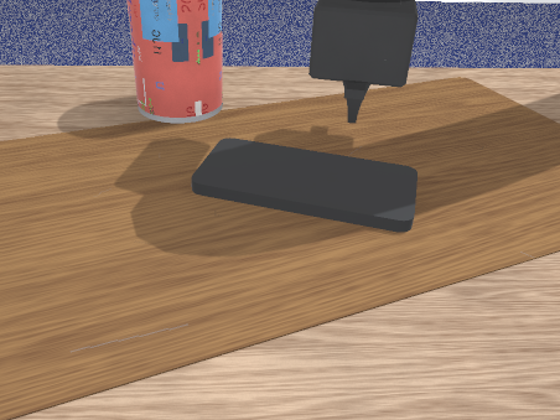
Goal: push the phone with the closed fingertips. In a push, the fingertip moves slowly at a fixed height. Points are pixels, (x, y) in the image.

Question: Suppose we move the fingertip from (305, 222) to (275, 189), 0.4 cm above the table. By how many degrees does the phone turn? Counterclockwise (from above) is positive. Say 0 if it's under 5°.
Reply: -18
